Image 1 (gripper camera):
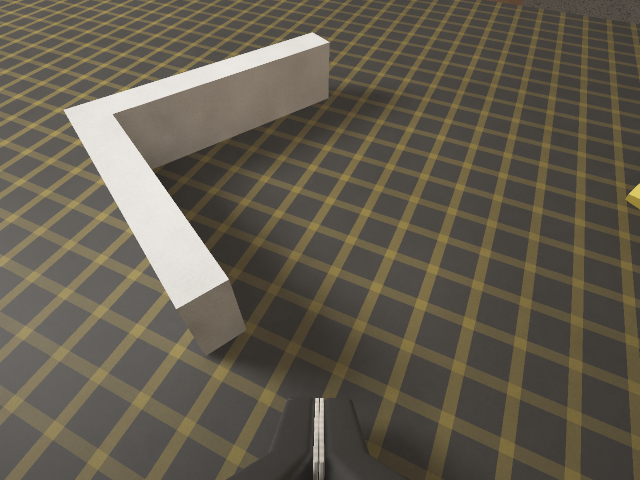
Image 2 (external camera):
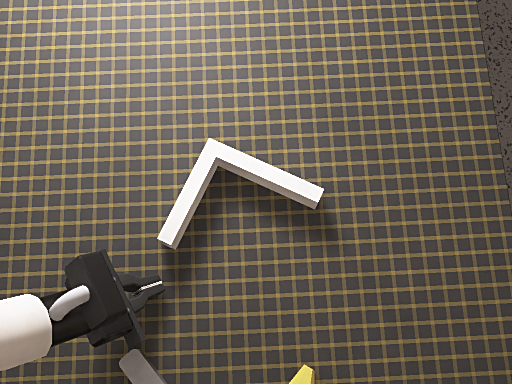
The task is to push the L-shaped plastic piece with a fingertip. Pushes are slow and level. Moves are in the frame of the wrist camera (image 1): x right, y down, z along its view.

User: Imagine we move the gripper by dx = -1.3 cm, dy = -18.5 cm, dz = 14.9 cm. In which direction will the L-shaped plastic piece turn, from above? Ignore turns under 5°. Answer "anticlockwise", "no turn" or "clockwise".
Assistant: anticlockwise
